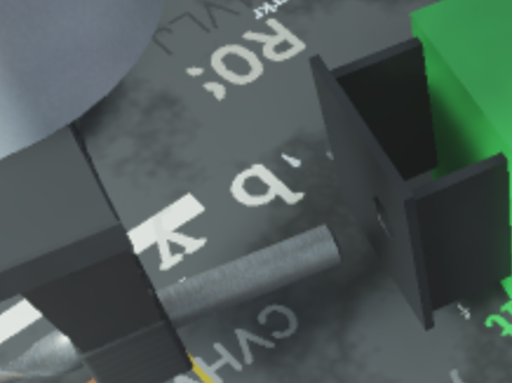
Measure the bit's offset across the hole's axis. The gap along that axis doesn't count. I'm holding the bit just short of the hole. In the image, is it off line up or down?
down
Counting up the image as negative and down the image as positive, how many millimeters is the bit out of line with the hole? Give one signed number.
+1 mm
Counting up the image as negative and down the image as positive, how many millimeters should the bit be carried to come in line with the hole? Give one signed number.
-1 mm
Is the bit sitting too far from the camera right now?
Yes
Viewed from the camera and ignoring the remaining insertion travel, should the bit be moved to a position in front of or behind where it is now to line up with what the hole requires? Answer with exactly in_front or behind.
in_front
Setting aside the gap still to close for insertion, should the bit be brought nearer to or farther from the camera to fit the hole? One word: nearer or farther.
nearer
